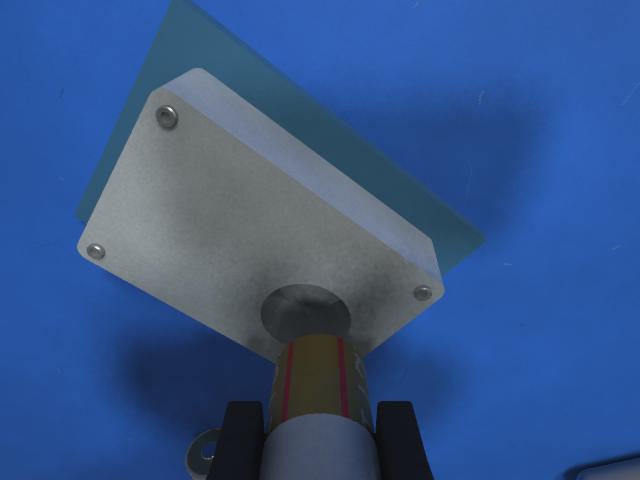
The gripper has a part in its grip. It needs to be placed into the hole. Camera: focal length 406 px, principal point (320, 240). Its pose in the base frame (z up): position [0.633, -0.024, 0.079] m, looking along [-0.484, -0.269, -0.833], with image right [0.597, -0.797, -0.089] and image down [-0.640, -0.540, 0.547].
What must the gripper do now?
Tilt the part's back end 4 deg left and 10 deg farther from the camera, pivoting on its leading end. Move the part 6.4 mm left and 5.1 mm closer to the camera. Then push it straight in.

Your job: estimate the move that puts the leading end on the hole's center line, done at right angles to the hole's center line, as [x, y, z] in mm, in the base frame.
[1.1, 8.1, 0.0]

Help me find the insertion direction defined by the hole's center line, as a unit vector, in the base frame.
[0.00, 0.00, -1.00]

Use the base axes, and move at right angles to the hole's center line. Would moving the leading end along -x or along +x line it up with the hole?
+x

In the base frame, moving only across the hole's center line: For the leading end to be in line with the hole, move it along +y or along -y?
+y

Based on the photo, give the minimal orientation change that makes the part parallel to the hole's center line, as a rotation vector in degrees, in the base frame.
[2, -11, 0]
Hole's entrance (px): (305, 319)
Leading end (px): (319, 370)
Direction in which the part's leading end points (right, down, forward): [0.00, -0.40, 0.92]
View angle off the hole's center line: 45 deg

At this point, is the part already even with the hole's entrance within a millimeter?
No
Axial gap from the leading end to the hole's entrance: 14.4 mm
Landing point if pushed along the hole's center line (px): (324, 333)
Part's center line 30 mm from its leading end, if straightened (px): (308, 476)
